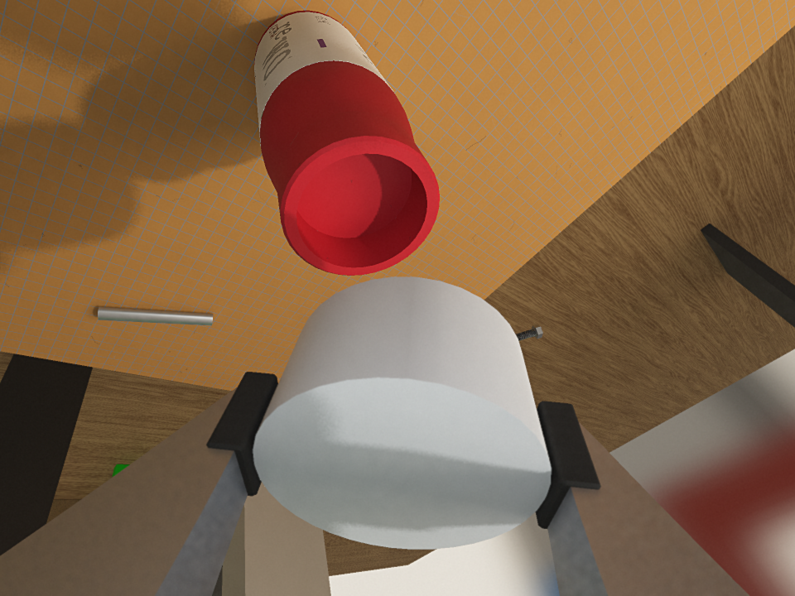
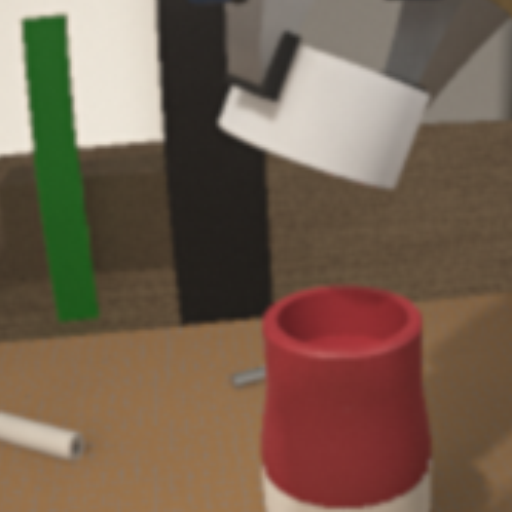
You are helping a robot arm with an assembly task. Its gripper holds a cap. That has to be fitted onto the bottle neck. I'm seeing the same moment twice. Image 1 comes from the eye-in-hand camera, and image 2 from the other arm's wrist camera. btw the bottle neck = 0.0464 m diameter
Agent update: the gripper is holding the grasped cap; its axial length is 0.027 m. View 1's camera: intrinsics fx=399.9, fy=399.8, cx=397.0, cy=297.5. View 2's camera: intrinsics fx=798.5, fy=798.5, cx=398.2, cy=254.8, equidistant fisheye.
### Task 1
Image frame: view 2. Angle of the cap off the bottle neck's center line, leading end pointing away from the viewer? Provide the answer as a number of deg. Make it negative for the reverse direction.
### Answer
-8.5

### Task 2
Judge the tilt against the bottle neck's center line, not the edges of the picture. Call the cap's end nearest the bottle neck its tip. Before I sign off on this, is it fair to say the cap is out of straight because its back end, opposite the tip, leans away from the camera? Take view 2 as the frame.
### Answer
Yes

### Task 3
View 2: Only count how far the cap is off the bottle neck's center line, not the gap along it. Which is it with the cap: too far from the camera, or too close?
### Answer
Too far from the camera, 7 mm.

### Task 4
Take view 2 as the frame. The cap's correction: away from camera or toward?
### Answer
Toward the camera.

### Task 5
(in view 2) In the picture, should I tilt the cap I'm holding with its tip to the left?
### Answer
No
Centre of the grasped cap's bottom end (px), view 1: (407, 370)
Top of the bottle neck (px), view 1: (364, 217)
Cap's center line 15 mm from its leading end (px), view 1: (403, 424)
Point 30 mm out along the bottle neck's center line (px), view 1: (390, 288)
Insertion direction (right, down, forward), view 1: [-0.26, -0.70, 0.67]
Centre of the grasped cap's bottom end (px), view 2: (307, 154)
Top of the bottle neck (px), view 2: (342, 316)
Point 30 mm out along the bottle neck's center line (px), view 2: (340, 217)
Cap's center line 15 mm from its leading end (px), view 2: (326, 103)
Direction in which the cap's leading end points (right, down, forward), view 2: [-0.36, 0.92, 0.18]
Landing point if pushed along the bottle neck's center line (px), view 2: (312, 306)
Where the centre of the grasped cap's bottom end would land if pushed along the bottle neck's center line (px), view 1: (365, 248)

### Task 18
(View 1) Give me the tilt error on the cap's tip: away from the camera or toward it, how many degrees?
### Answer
Away from the camera, 16.1°
